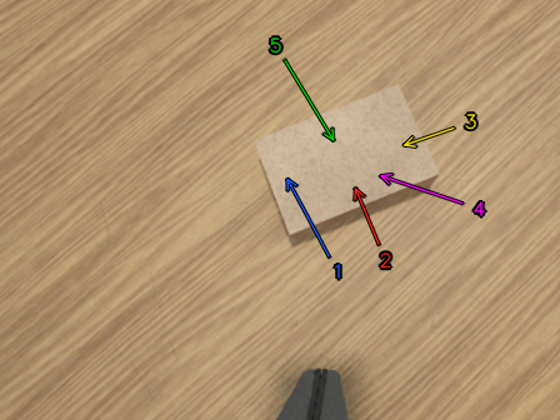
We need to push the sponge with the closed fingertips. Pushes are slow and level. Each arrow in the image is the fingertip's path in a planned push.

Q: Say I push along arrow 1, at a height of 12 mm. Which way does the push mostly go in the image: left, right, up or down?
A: up

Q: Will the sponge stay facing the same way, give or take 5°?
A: No.
